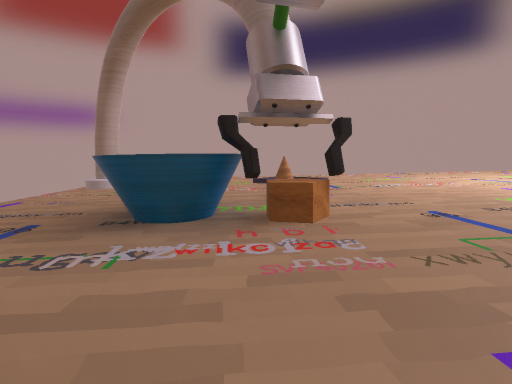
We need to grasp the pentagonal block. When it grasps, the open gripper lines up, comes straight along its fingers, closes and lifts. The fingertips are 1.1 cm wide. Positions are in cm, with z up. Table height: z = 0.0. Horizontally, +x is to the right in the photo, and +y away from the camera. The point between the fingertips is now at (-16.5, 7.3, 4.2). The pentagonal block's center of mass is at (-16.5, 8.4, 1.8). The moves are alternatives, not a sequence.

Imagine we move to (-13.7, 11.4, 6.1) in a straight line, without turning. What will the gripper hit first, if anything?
Nothing

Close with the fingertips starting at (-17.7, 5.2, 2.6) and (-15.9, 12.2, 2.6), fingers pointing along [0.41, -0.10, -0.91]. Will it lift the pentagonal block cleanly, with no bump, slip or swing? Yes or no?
Yes

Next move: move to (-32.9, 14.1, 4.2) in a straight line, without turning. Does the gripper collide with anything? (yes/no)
yes

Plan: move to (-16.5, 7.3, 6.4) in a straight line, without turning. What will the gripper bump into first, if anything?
Nothing

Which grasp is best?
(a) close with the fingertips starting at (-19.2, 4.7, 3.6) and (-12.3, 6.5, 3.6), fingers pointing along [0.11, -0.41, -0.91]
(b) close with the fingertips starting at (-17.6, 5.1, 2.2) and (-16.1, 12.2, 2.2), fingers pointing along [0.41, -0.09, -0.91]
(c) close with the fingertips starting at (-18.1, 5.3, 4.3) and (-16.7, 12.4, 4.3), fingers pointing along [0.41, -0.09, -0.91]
(b)
